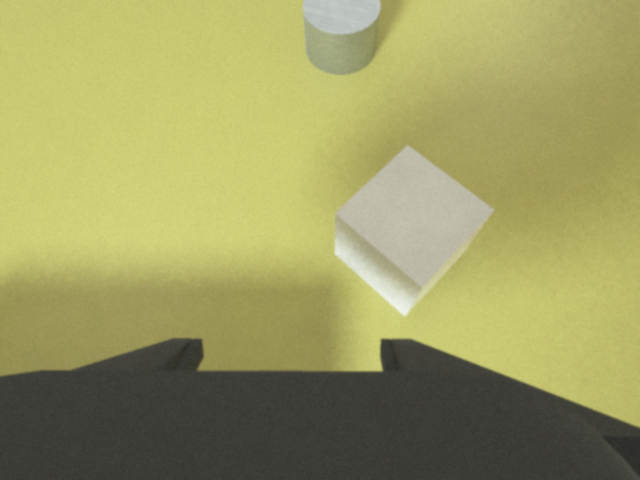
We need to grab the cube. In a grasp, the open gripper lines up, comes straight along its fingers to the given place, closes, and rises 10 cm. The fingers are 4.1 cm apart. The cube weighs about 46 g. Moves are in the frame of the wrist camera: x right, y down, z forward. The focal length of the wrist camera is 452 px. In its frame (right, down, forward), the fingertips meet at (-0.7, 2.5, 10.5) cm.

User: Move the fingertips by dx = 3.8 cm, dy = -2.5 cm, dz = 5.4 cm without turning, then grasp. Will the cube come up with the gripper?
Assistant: No.

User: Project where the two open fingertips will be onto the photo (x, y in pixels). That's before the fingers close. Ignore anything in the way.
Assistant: (349, 240) and (466, 239)

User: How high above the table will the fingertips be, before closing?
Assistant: 2.4 cm
